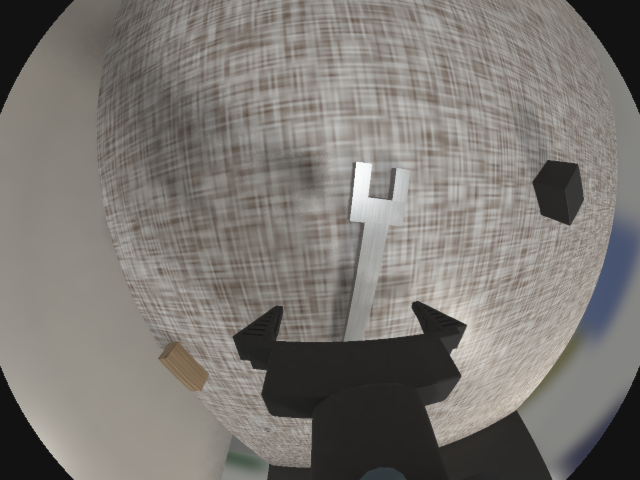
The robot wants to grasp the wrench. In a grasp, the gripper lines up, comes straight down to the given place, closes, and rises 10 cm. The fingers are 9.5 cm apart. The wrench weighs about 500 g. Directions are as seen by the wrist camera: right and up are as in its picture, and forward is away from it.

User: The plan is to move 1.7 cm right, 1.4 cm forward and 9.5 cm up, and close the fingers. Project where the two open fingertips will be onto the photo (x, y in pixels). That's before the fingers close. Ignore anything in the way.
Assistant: [307, 181] and [422, 184]

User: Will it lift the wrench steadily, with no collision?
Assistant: No.
